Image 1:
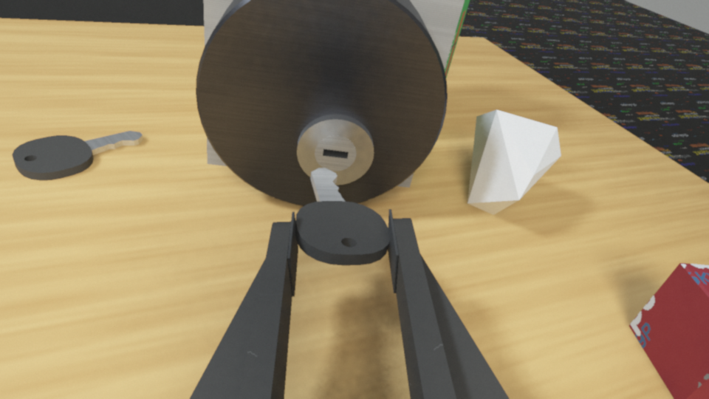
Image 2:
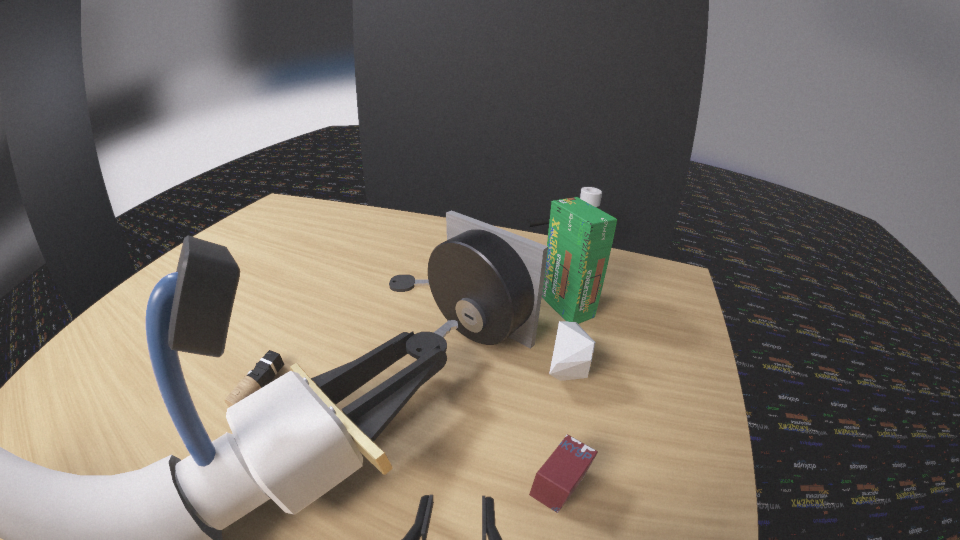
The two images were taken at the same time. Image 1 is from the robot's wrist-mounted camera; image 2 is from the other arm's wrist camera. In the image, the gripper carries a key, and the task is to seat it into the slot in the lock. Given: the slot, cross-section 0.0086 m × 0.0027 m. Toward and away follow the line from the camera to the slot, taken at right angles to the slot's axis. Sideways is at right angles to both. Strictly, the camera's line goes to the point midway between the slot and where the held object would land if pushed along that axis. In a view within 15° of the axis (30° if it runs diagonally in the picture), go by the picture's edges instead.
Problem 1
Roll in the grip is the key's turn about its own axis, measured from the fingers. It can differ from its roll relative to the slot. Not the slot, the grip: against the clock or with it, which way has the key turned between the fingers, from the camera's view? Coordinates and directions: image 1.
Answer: with

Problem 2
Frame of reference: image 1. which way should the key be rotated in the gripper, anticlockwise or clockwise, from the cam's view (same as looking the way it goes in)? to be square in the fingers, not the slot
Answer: anticlockwise

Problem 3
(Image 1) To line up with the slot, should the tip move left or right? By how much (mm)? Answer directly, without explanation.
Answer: Right, 4.5 mm

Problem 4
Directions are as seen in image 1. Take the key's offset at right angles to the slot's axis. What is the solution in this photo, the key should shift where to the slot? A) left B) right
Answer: B

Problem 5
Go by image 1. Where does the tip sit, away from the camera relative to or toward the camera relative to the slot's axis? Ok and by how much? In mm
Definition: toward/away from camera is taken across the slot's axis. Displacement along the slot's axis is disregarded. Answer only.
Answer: Away, 1.1 mm

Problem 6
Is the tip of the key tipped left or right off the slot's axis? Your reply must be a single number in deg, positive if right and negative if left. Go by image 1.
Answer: -10

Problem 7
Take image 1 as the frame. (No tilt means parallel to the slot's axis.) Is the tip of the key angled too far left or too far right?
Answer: Too far left

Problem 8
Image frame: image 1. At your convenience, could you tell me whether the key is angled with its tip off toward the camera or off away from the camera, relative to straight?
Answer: Away

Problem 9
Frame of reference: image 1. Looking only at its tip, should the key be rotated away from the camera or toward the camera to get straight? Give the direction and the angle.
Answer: Toward the camera, 5°

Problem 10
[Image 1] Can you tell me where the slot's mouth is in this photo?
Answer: [335, 153]

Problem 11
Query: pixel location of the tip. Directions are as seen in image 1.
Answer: [322, 171]

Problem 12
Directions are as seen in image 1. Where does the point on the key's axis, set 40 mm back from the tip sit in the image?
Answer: [346, 244]

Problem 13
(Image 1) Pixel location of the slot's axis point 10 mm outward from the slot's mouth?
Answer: [335, 170]

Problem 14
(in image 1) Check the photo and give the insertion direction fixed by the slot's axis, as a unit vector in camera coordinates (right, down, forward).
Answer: [-0.04, -0.61, 0.79]

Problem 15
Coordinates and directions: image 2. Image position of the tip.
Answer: [455, 322]

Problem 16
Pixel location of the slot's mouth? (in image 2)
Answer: [468, 316]

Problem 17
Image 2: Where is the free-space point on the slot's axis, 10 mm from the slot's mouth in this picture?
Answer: [459, 323]

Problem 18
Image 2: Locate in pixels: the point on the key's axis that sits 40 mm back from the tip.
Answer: [420, 350]

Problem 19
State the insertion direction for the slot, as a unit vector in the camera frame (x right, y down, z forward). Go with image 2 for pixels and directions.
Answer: [0.65, -0.40, 0.64]

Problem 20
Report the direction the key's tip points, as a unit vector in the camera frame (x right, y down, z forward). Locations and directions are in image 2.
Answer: [0.51, -0.36, 0.78]

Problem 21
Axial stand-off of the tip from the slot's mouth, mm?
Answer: 9.2 mm

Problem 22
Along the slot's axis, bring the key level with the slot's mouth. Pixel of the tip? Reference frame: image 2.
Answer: [464, 315]

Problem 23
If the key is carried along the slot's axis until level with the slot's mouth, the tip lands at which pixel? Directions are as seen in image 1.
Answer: [322, 156]

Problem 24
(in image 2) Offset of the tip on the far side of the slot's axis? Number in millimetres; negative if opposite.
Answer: 4.1

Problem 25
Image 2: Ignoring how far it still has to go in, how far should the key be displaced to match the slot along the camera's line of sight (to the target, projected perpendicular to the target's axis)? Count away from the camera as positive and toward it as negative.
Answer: -4.1 mm
